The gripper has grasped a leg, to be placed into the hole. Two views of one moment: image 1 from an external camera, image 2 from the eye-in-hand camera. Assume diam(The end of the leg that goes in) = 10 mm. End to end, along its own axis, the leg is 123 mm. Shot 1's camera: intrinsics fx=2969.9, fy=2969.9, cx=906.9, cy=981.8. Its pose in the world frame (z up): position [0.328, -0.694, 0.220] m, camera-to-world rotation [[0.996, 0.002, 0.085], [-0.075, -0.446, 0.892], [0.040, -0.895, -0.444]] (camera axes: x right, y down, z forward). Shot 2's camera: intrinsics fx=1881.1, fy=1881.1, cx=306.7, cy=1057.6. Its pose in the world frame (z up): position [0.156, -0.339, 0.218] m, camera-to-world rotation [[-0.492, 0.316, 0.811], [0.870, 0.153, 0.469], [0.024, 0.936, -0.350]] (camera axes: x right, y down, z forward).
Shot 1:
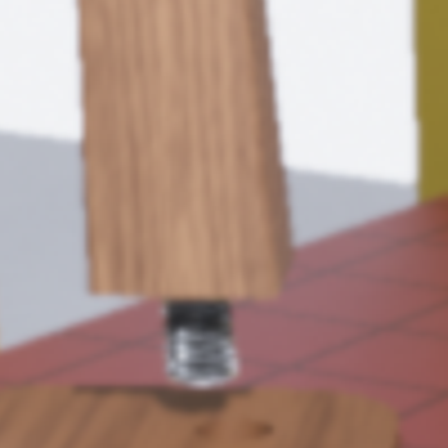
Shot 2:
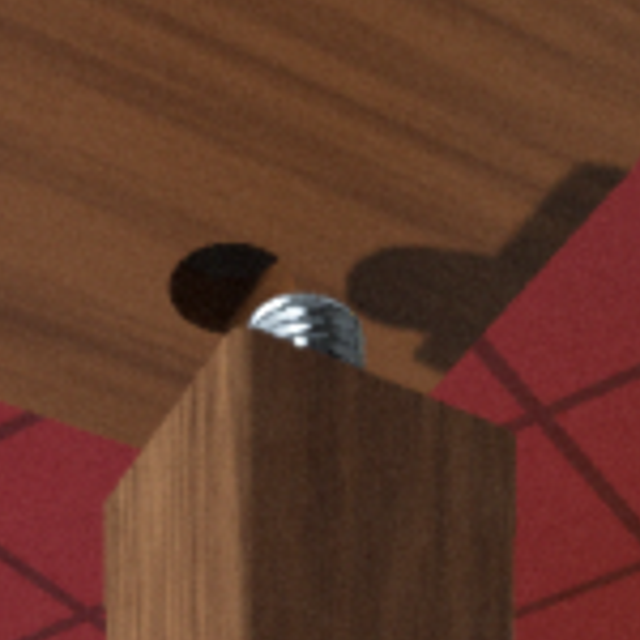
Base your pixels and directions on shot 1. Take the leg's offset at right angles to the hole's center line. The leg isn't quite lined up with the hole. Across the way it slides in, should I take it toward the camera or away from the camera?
toward
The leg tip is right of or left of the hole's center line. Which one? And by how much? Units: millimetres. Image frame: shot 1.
Left, 4 mm
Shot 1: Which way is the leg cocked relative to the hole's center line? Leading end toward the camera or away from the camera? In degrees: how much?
Away, 2 degrees
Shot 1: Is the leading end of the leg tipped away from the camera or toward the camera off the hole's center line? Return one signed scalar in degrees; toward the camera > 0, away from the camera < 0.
-2
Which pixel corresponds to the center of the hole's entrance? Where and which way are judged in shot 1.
x=234, y=429
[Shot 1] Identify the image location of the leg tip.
x=202, y=376
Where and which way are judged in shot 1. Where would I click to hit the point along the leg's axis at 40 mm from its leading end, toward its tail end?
x=179, y=85
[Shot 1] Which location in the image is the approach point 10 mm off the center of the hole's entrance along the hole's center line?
x=230, y=359
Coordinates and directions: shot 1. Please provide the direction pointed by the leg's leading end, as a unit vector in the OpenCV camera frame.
[-0.04, 0.88, 0.47]
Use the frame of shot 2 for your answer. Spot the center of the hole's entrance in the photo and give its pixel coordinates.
x=231, y=289
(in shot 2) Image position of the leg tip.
x=305, y=332
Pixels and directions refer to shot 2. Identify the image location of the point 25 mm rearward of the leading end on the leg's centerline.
x=305, y=583
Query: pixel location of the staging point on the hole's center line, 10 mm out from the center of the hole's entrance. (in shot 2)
x=232, y=384
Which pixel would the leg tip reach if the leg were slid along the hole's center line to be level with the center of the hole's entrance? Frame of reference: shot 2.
x=303, y=272
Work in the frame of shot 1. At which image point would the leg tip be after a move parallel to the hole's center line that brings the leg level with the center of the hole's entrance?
x=205, y=420
